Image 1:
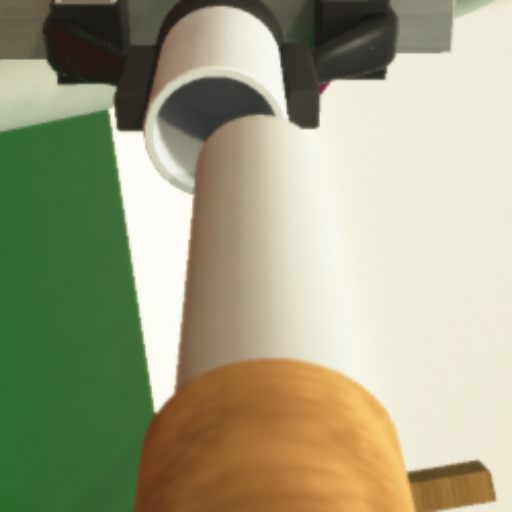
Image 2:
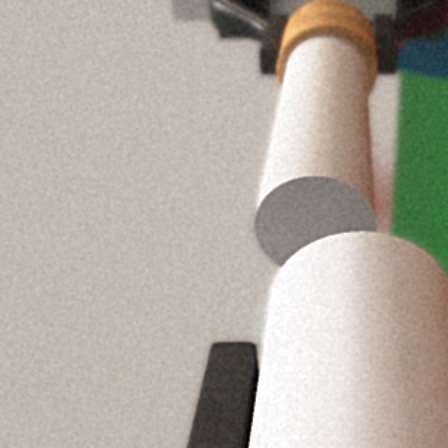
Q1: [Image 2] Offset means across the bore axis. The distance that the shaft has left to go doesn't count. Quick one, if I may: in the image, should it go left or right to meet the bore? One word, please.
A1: right
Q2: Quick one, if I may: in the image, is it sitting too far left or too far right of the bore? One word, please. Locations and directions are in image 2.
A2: left
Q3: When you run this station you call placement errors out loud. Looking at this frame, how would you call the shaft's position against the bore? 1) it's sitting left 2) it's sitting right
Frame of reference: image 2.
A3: 1
